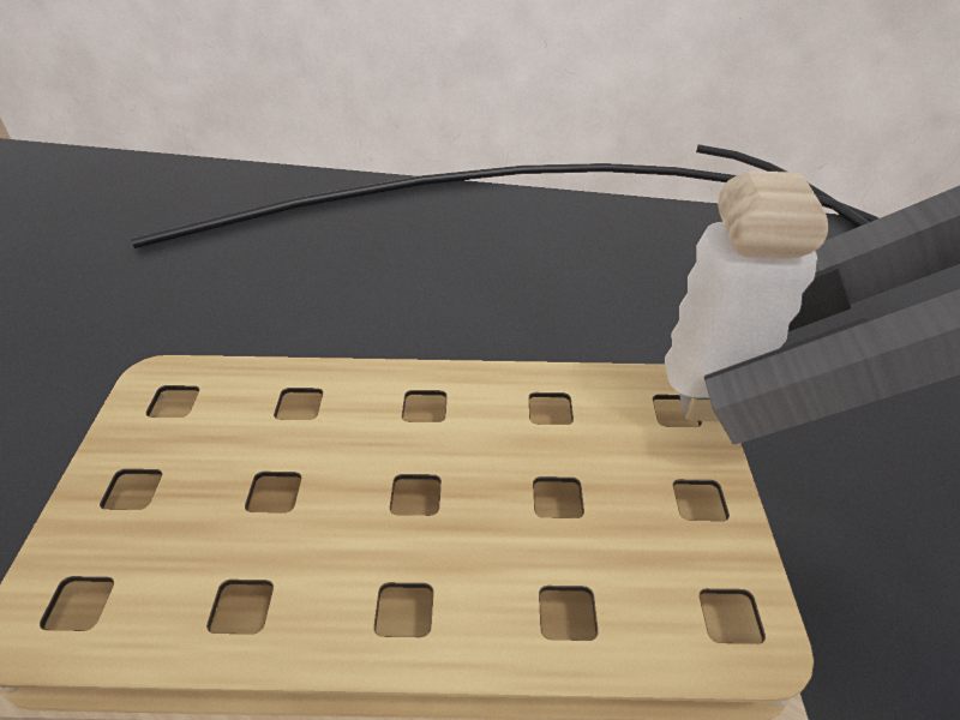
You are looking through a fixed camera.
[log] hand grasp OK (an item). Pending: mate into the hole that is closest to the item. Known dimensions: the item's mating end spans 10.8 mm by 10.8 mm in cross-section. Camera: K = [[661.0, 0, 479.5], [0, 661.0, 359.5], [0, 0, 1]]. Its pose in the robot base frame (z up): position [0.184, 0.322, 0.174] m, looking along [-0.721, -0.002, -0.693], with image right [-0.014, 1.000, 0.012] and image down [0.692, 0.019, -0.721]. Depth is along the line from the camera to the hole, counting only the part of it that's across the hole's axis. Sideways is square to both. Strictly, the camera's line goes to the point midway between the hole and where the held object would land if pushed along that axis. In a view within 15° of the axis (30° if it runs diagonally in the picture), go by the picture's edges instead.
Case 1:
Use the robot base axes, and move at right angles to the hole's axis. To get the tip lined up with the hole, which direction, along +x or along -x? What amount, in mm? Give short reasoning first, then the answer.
Move right ≈ -6.0 mm, along [0.42, 0.91, 0.00]
Move to the far side ≈ 1.6 mm, along [-0.91, 0.42, 0.00]
x: -6.0 × 0.42 + 1.6 × -0.91 = -4.0 mm
So: -x, 4.0 mm
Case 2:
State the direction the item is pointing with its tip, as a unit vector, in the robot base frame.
[0.00, 0.00, -1.00]
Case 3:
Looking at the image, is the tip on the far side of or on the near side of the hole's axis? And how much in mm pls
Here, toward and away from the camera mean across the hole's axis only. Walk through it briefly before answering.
Tip at (700, 407), hole at (676, 410)
Gap along the axis ≈ 6.0 mm
Pushed straight in, it lands at (695, 421)
Its miss has a component of 3.9 px to the near side
Scale that way ≈ 2.43 px/mm
Offset = 3.9 / 2.43 = 1.6 mm
So: Near side, 1.6 mm
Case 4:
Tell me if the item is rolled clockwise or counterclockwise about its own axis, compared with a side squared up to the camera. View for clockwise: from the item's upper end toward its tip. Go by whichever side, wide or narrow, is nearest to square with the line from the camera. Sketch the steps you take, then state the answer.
Across its tip, its midline runs from (682, 406) to (718, 408)
Square to the camera, that would run from (682, 401) to (718, 413)
So it's rolled about 24° counterclockwise
So: Counterclockwise
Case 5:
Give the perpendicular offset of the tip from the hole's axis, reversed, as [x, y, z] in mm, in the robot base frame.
[-4.0, -4.8, 0.0]
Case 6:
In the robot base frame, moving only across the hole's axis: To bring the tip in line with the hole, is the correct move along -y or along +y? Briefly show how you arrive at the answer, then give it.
Move right ≈ -6.0 mm, along [0.42, 0.91, 0.00]
Move to the far side ≈ 1.6 mm, along [-0.91, 0.42, 0.00]
y: -6.0 × 0.91 + 1.6 × 0.42 = -4.8 mm
So: -y
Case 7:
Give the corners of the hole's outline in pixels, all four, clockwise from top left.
(652, 394), (693, 395), (702, 426), (659, 426)
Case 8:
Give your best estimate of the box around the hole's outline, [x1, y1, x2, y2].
[652, 394, 702, 426]
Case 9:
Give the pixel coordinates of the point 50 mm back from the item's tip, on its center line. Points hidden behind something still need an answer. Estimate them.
(752, 263)
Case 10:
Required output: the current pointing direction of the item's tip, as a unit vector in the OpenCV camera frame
[-0.01, 0.72, 0.69]
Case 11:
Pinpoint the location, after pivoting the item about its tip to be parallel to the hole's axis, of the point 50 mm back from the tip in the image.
(752, 263)
